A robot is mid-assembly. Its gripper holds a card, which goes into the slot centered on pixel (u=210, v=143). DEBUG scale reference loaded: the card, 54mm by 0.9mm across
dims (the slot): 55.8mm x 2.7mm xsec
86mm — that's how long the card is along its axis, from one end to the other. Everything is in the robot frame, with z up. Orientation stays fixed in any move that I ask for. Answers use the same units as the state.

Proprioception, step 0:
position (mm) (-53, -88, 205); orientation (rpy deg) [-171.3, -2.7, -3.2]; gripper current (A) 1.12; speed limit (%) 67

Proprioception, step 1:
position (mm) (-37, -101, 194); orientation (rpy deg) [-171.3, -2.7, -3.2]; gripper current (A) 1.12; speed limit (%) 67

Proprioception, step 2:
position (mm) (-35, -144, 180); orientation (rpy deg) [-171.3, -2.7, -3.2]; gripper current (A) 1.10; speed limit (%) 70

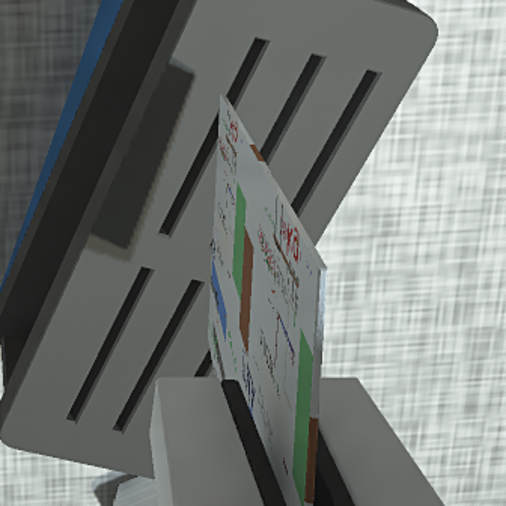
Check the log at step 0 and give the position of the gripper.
(-53, -88, 205)
